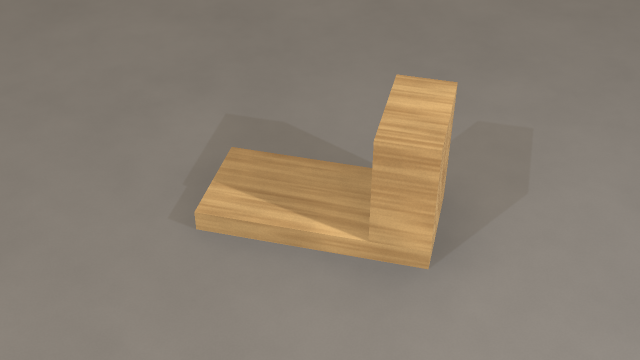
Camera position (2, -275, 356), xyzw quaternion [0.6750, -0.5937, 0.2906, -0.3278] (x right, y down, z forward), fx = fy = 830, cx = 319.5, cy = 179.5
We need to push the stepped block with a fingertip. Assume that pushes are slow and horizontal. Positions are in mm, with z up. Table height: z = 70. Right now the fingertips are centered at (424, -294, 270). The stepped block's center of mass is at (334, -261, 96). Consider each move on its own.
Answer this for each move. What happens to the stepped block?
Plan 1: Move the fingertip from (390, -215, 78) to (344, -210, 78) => It slides, and turns counterclockwise by about 25° (seen from above).
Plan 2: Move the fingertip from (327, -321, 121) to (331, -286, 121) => It slides along with almost no turn.
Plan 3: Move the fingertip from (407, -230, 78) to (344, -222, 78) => It slides, and turns counterclockwise by about 30° (seen from above).
